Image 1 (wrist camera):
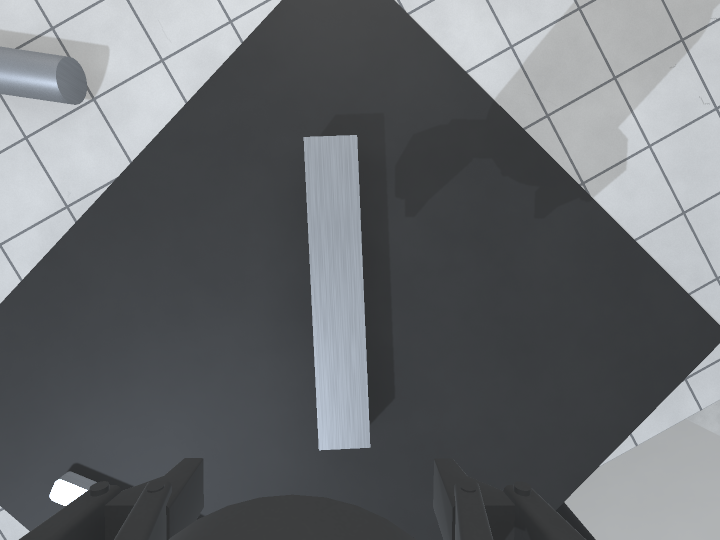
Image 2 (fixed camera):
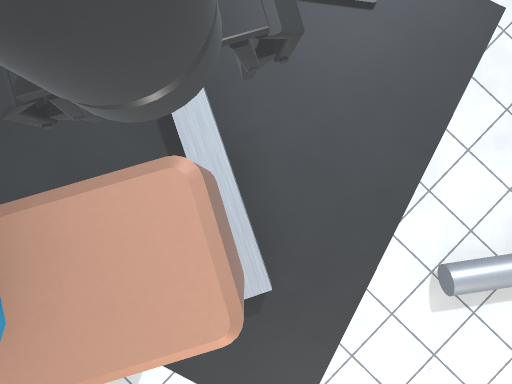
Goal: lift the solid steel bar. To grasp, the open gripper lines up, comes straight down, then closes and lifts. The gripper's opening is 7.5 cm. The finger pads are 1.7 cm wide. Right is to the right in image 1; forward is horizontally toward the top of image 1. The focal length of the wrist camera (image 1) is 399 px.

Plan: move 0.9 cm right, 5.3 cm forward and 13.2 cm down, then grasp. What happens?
It's held firmly, and lifts cleanly.
